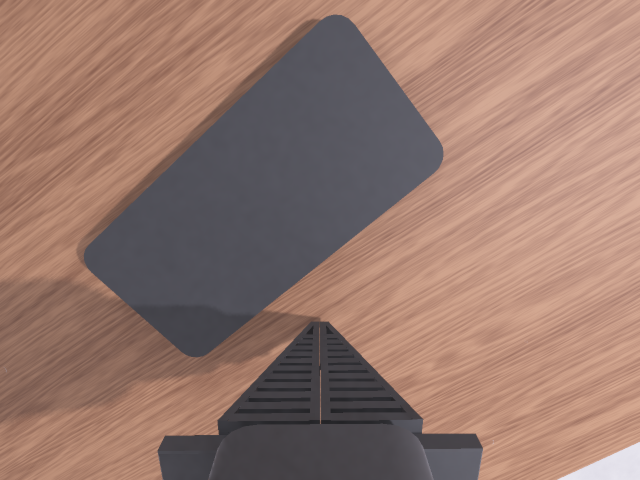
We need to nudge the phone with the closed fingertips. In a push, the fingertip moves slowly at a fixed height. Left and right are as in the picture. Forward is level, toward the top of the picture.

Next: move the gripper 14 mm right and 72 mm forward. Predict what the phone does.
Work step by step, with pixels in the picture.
The push goes from (319, 326) to (352, 174).
In the picture, it goes mostly up.
The center of mass is at (257, 207).
The push's line passes right of the center of mass.
Pushing up, right of the center of mass, turns it counterclockwise.
Answer: It slides, and turns counterclockwise by about 20° (seen from above).
